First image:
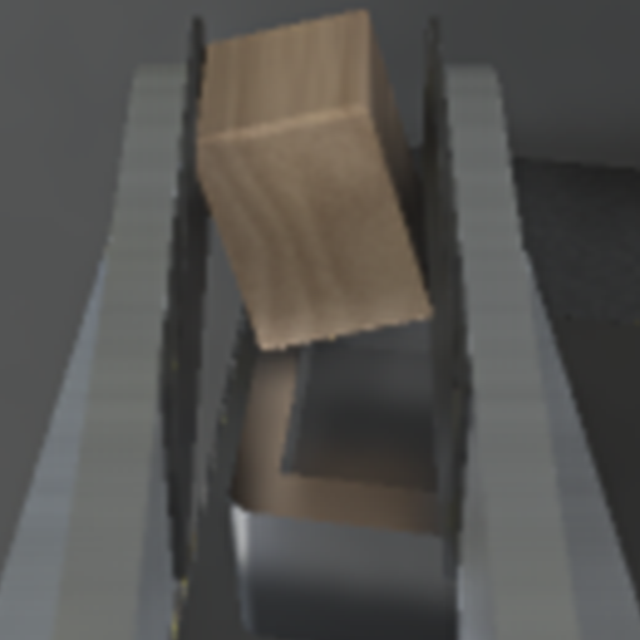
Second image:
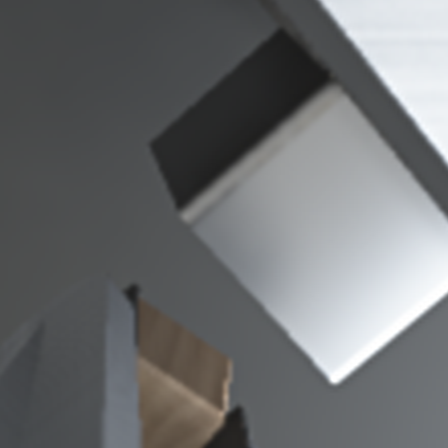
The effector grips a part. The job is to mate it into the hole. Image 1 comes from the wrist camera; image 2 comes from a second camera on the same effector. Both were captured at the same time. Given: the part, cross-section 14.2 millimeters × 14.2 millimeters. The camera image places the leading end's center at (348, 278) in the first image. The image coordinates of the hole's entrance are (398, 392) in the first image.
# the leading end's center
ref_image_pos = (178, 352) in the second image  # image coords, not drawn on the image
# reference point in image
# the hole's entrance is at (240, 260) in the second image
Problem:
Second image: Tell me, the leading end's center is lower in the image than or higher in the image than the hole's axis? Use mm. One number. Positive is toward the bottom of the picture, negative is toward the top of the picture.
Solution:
3.2
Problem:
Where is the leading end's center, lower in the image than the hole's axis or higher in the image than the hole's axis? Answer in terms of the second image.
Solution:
lower
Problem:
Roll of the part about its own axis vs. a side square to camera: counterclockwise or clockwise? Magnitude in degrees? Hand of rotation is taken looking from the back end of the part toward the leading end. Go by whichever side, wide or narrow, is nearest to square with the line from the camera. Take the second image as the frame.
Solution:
12° clockwise
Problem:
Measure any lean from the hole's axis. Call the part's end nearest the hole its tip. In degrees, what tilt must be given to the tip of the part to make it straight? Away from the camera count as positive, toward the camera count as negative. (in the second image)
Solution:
+15°
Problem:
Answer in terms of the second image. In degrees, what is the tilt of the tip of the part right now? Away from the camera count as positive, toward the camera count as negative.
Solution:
-15°
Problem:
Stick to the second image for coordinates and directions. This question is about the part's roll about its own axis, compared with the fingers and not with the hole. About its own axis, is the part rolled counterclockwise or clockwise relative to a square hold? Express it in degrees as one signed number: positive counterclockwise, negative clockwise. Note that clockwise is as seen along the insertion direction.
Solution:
-1
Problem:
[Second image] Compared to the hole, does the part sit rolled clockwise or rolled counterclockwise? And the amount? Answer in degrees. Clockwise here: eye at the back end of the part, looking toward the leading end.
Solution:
9° counterclockwise
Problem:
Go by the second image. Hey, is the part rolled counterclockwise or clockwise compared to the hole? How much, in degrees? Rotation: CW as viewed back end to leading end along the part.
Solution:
9° counterclockwise
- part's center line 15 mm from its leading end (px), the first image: (301, 135)
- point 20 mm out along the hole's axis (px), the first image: (396, 240)
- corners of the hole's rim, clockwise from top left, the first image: (311, 295), (508, 316), (495, 499), (278, 473)
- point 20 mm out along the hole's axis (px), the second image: (100, 380)
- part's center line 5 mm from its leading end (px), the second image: (153, 384)
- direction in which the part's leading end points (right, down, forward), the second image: [0.58, -0.69, -0.43]
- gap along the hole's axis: 12.0 mm
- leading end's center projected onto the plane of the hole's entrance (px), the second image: (261, 281)
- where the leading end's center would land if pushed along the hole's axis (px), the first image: (351, 367)
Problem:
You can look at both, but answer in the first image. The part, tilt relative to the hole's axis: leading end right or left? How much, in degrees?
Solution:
14° right
